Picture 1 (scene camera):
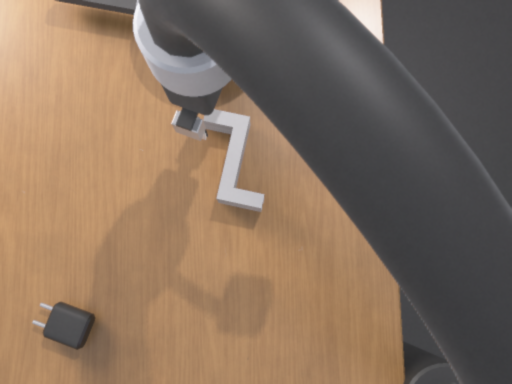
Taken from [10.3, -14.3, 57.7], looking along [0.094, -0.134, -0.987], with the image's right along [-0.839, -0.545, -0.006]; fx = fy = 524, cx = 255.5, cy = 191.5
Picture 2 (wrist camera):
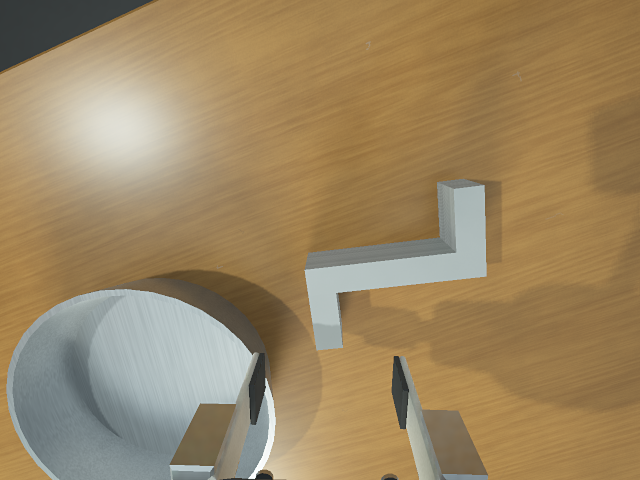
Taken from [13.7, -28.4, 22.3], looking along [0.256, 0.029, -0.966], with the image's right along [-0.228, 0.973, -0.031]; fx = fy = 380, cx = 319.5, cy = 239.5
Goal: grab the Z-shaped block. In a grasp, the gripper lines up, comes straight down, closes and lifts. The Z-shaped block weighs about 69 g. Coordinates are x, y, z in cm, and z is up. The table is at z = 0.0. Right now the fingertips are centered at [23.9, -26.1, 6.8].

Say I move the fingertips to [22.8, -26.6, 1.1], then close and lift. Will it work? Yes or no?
Yes

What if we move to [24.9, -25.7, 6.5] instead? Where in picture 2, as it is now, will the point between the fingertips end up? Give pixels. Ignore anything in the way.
[330, 387]

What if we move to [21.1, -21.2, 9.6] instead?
[471, 380]

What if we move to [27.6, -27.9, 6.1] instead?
[277, 418]

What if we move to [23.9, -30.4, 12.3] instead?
[196, 444]

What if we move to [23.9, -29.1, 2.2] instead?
[278, 314]

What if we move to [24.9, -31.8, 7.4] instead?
[200, 371]

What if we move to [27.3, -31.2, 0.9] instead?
[238, 344]
